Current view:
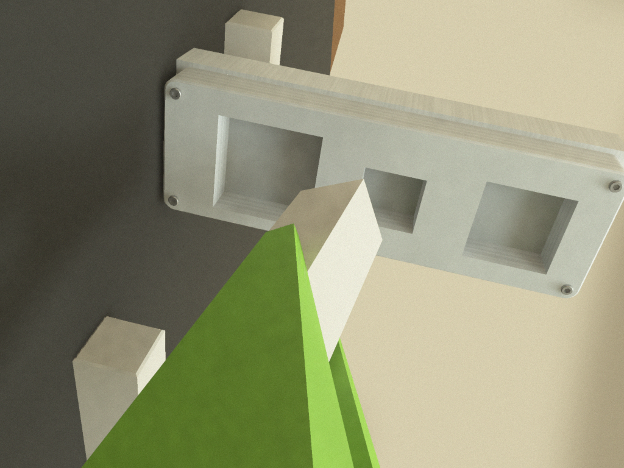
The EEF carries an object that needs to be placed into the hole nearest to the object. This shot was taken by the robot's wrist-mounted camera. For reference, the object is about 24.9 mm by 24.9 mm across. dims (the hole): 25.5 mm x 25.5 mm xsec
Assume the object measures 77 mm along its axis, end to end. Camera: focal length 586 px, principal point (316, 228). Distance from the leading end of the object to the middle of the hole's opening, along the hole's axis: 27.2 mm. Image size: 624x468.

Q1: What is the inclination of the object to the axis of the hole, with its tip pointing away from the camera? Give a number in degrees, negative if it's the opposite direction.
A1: 0.5
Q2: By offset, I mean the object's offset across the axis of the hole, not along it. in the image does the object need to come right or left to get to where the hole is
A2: right
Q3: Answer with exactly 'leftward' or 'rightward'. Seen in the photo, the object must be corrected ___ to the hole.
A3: rightward
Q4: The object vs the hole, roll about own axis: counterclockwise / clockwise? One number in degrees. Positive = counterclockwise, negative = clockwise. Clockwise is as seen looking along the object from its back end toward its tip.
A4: 27.7
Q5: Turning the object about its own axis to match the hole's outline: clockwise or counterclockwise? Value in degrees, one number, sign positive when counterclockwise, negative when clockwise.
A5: -27.7
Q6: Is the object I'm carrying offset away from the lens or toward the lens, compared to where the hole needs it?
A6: It's offset toward the lens.
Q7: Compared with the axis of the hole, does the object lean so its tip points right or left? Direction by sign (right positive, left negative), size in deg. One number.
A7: 7.2
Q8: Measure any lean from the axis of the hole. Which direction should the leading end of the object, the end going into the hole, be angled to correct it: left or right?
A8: left
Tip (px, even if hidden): (342, 214)
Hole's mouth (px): (389, 201)
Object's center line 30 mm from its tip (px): (317, 254)
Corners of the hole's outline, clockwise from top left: (364, 167), (427, 180), (412, 233), (353, 220)
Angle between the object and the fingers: 18.3°
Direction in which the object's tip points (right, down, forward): [0.30, -0.46, 0.84]
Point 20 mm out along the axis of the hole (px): (384, 225)
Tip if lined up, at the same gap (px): (383, 235)
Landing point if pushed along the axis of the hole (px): (351, 182)
